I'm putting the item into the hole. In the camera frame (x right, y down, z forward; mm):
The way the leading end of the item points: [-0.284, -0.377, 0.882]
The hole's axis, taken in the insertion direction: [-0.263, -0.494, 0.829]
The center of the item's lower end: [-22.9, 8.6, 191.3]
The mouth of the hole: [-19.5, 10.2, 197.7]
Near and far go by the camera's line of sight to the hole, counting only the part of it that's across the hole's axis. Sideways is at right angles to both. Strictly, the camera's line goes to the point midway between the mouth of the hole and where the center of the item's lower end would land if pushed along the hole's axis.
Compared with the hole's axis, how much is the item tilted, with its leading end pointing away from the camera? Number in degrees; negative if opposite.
7

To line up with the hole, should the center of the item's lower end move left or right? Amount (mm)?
Right, 3.4 mm

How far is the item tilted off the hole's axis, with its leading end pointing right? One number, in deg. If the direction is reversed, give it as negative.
-3

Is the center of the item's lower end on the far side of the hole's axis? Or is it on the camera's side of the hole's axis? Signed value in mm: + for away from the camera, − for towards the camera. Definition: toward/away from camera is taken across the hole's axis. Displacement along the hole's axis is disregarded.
-5.4
